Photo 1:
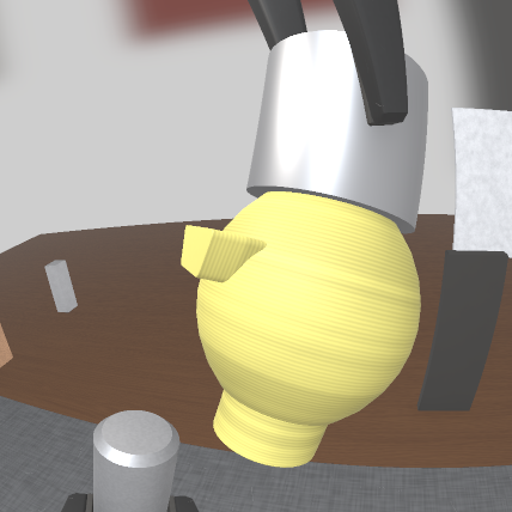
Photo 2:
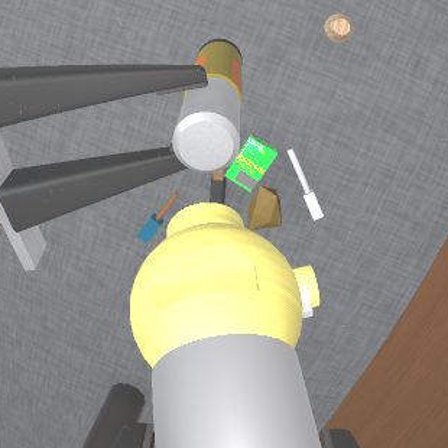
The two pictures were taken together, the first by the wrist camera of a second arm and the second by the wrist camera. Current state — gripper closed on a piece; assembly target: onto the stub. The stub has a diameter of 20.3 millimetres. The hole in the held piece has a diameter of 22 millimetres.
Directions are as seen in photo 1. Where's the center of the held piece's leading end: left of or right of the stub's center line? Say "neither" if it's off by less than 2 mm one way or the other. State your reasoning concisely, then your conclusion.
Leading end at (264, 436), stub at (137, 430)
Gap along the axis ≈ 2.5 mm
Pushed straight on, it lands at (261, 444)
Its miss has a component of 126.0 px right
Scale that way ≈ 4.32 px/mm
Offset = 126.0 / 4.32 = 29.2 mm
Final answer: right
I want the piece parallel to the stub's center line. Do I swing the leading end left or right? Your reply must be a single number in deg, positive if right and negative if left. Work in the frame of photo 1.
+6
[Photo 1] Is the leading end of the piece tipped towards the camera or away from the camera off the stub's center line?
towards
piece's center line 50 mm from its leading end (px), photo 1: (329, 217)
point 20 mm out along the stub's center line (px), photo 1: (143, 356)
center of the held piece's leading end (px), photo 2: (205, 231)
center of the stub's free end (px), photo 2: (205, 146)
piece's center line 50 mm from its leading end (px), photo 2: (224, 368)
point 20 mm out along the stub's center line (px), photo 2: (200, 181)
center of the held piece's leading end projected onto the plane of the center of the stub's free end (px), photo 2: (206, 226)
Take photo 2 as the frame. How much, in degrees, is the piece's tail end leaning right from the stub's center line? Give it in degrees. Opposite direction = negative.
+10
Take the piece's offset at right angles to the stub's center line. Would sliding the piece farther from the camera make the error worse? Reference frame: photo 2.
Yes
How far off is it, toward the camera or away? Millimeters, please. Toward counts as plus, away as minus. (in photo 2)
-29.2 mm
